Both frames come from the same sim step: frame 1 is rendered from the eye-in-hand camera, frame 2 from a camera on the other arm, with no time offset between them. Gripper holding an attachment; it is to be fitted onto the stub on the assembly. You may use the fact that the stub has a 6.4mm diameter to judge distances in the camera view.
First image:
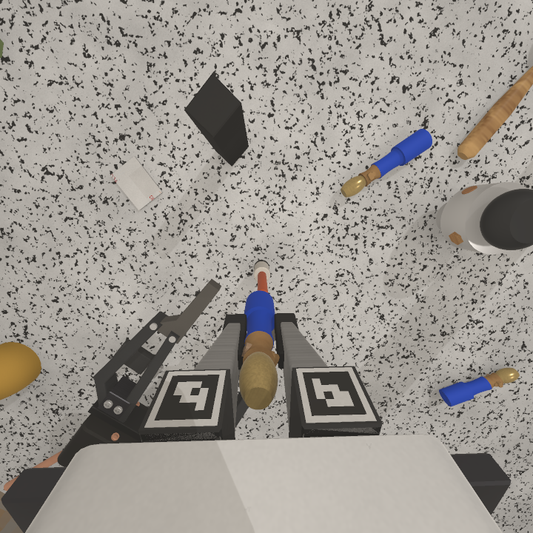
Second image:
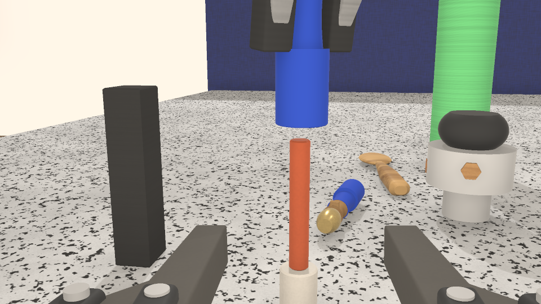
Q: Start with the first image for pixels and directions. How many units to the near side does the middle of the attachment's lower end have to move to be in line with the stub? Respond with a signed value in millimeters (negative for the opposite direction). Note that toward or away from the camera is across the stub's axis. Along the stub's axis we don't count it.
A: 3
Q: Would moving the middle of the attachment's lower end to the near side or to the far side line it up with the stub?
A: Near side
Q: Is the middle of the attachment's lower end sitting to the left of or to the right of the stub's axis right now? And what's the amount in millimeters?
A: 2 mm left
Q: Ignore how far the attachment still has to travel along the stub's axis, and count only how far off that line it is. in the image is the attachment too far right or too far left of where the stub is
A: too far left
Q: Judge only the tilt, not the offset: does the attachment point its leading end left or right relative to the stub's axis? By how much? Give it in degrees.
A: 1° right
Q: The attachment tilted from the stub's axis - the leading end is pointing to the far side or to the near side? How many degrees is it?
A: 1° to the near side
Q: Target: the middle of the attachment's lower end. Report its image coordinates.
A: (259, 303)
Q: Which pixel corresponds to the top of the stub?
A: (262, 295)
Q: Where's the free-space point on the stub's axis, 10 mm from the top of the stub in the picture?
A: (263, 301)
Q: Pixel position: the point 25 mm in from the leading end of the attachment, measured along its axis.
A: (259, 324)
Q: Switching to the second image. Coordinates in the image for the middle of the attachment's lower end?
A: (301, 123)
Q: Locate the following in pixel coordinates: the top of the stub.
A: (300, 139)
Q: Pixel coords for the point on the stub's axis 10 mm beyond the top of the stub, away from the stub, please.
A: (300, 107)
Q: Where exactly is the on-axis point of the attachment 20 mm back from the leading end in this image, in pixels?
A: (302, 55)
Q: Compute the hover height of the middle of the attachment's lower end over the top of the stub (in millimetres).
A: 5
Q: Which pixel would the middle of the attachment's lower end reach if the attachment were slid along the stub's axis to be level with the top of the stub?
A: (301, 141)
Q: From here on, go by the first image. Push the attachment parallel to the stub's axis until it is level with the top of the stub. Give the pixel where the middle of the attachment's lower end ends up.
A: (259, 299)
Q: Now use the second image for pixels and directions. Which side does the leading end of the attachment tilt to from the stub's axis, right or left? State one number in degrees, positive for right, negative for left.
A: 0
